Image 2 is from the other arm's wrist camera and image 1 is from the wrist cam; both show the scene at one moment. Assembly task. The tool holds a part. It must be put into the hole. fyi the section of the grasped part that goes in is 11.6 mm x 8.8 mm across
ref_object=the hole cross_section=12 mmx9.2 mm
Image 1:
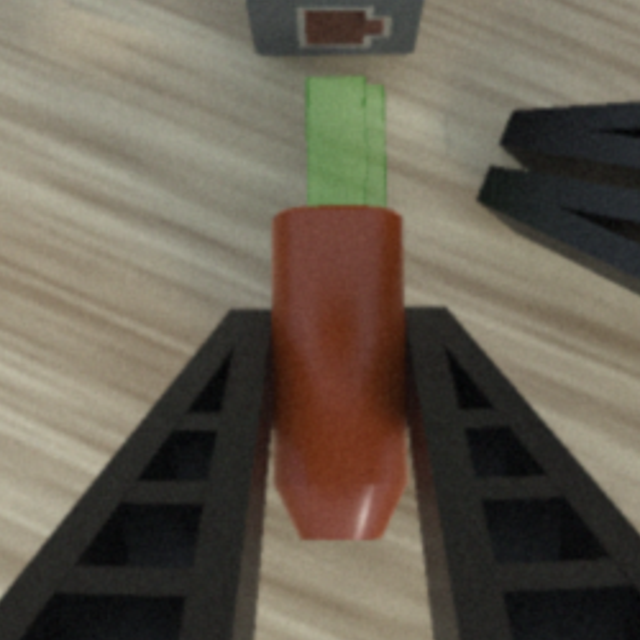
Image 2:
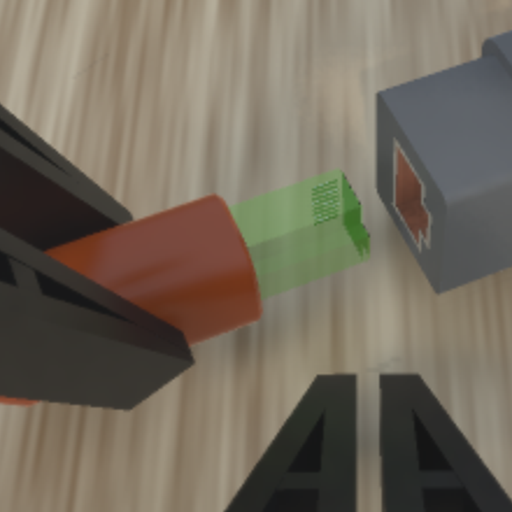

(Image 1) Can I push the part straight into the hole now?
Yes. It's lined up and straight, so guide it straight in.
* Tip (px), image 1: (336, 90)
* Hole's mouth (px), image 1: (334, 27)
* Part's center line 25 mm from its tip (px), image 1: (338, 306)
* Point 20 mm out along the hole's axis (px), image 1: (336, 194)
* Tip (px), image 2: (352, 215)
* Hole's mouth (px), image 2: (408, 195)
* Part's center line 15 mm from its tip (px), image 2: (240, 255)
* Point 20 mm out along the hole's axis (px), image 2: (261, 248)
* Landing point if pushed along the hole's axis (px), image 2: (408, 195)
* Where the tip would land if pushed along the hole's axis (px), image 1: (335, 27)
